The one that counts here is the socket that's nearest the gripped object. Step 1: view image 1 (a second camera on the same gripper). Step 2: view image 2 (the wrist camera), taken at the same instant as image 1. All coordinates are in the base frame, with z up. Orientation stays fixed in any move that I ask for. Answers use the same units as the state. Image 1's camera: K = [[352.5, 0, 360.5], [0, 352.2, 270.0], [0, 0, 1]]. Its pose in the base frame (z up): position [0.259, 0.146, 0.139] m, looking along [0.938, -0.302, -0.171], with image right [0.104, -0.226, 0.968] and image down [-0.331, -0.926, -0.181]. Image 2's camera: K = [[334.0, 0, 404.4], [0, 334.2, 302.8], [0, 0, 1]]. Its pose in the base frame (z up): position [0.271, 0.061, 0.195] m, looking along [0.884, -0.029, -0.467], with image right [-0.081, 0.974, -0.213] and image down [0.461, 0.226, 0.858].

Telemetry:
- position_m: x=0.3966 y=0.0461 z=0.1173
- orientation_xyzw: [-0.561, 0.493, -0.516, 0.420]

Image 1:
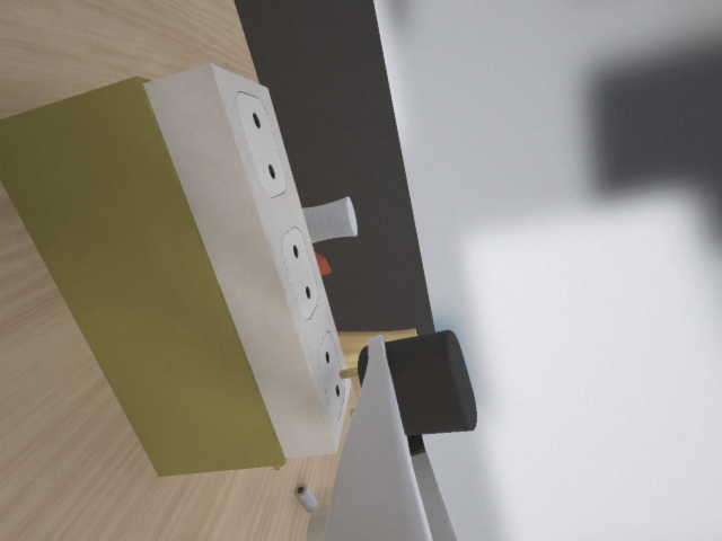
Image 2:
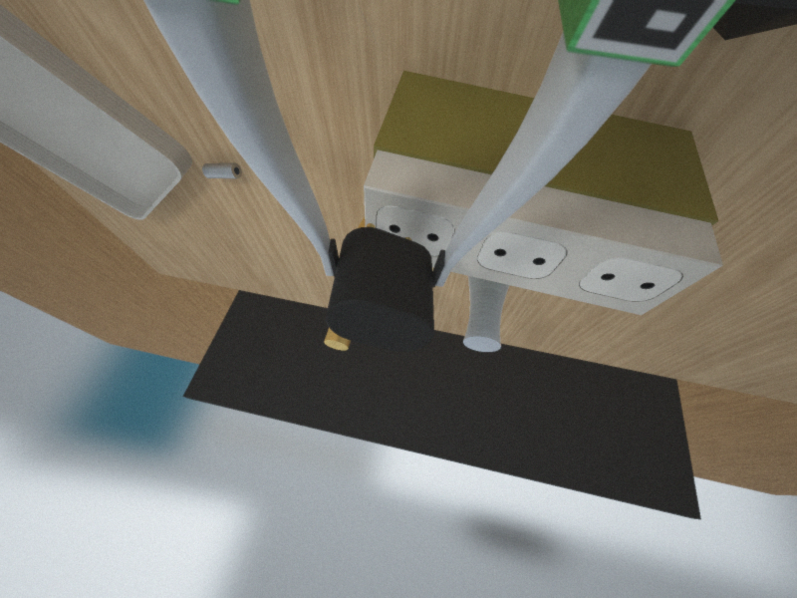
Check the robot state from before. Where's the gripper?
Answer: x=0.3966 y=0.0461 z=0.1173

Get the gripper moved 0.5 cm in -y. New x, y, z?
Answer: x=0.3966 y=0.0411 z=0.1173
